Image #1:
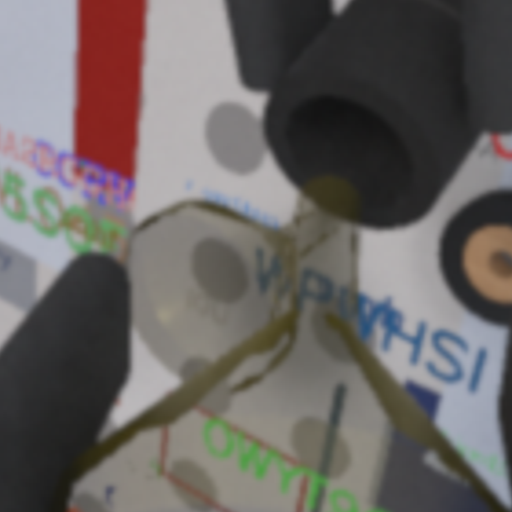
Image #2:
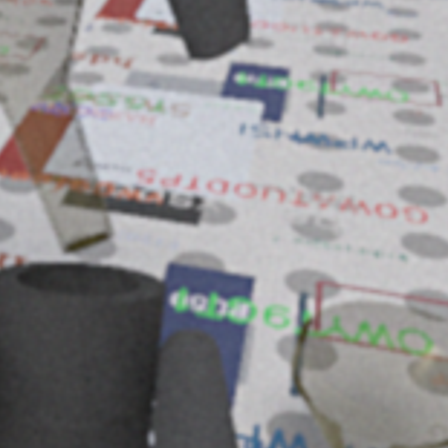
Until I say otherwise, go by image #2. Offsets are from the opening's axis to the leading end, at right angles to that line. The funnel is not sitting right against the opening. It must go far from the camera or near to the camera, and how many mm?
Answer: Near to the camera, by 4.9 mm.
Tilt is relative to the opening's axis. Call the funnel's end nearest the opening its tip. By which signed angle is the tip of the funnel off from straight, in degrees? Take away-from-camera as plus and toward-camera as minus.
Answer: -2.1°
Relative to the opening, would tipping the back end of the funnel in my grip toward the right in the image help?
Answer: Yes
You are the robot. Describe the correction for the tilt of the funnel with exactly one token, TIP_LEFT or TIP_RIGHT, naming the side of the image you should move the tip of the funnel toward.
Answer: TIP_LEFT
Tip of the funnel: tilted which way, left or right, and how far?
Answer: 23.7° to the right
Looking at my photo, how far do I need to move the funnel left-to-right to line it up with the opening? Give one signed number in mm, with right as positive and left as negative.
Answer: -1.4 mm
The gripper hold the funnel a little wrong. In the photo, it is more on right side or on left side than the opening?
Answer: Right side
